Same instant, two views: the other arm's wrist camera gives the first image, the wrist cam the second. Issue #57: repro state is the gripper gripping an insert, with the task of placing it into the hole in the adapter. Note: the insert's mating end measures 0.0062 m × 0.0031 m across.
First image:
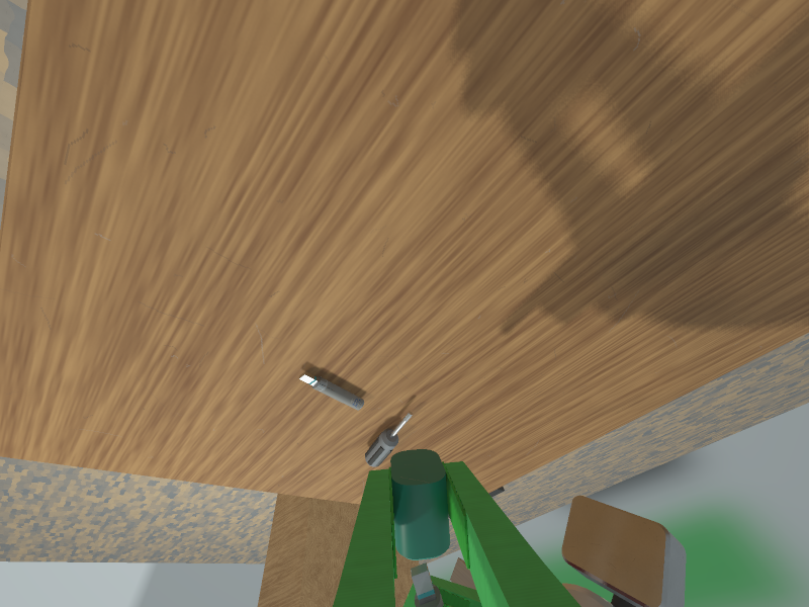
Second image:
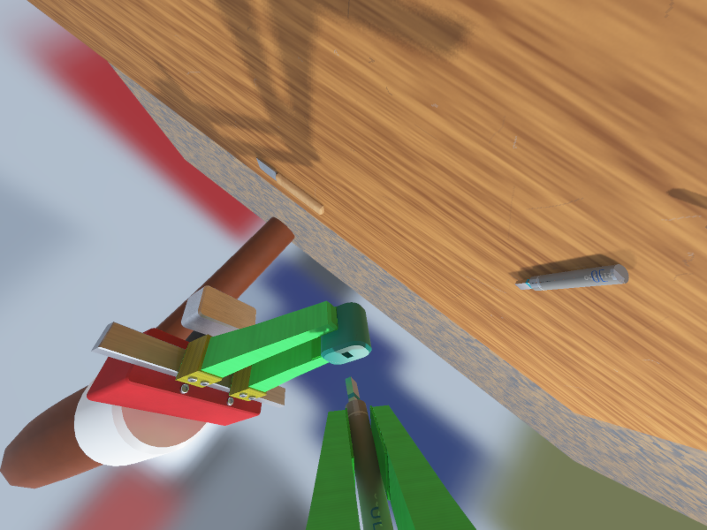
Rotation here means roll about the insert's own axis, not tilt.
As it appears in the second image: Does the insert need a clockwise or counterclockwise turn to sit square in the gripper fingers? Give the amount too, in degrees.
28.4° clockwise
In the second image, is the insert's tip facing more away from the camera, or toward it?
away
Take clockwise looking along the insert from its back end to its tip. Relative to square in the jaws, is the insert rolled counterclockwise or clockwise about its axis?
counterclockwise
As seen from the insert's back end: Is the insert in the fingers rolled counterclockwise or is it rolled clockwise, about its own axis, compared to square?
counterclockwise
